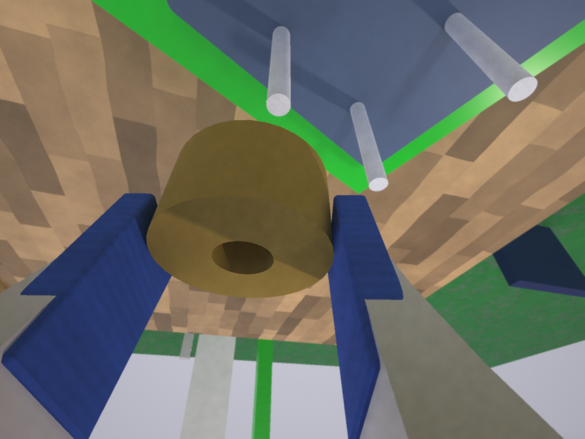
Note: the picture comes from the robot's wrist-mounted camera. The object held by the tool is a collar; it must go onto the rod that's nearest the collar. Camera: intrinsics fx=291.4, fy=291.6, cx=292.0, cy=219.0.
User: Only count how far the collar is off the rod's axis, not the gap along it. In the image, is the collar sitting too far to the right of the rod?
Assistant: No

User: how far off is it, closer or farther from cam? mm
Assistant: farther, 1.0 mm

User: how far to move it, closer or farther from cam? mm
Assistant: closer, 1.0 mm
